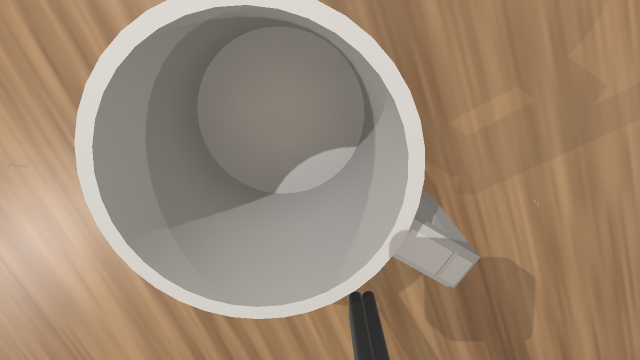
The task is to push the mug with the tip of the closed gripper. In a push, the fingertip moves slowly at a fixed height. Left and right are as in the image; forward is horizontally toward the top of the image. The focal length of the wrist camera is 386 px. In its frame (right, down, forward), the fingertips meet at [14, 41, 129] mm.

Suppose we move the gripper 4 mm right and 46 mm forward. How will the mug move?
It slides, and turns counterclockwise by about 20° (seen from above).

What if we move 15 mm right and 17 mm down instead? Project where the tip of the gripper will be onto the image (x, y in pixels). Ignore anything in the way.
[395, 275]

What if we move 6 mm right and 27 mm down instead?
[369, 261]

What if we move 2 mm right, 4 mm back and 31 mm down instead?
[356, 266]
